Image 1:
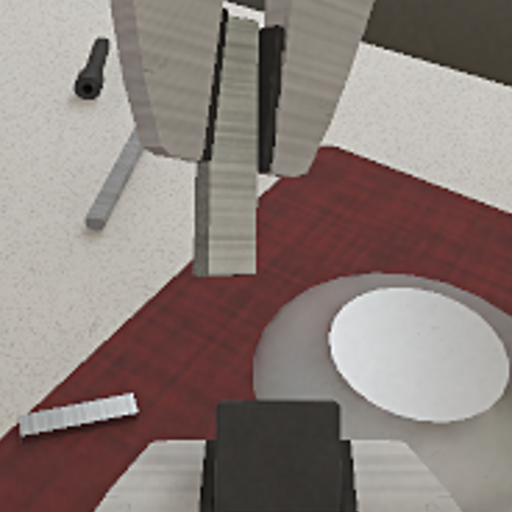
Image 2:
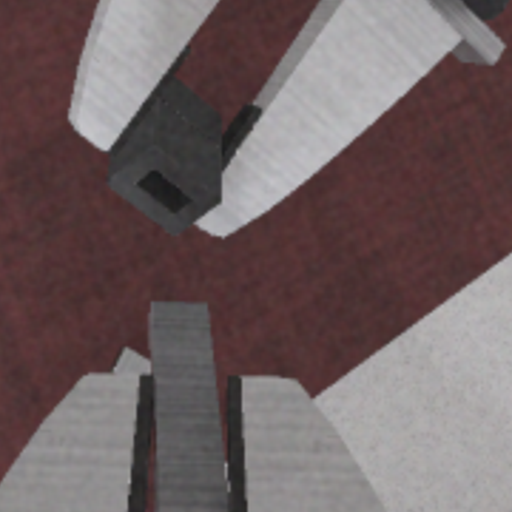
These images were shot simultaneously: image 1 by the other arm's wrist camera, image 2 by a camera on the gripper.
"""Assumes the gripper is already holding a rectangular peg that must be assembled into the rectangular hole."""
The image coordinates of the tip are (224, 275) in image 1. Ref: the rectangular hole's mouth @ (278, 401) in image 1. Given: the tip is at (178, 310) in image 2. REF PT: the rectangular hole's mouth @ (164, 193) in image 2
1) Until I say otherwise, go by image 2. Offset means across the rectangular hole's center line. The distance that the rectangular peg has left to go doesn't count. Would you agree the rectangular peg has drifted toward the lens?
No

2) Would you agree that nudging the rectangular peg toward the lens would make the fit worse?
No

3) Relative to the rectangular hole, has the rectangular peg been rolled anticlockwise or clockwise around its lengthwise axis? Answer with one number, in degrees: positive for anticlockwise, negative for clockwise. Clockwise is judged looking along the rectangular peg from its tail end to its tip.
39

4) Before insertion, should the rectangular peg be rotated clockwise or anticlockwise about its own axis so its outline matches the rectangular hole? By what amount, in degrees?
39 deg clockwise

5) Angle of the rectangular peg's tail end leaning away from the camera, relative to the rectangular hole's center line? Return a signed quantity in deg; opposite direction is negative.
-5

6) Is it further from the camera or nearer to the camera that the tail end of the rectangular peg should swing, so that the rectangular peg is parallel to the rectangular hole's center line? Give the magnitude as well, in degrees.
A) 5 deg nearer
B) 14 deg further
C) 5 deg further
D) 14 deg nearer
C

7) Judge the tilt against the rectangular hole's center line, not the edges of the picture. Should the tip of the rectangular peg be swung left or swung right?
It should be swung right.
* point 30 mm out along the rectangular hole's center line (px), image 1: (278, 195)
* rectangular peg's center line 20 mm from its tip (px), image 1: (226, 147)
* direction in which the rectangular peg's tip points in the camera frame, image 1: [-0.01, 0.98, -0.20]
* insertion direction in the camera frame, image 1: [0.00, 0.95, -0.32]
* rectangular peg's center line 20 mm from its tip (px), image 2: (185, 411)
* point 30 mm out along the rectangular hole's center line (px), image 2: (155, 331)
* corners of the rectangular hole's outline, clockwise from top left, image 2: (135, 185), (154, 170), (193, 201), (174, 215)
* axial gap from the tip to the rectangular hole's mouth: 18 mm
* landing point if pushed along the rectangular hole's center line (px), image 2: (181, 231)
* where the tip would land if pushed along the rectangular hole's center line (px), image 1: (222, 399)
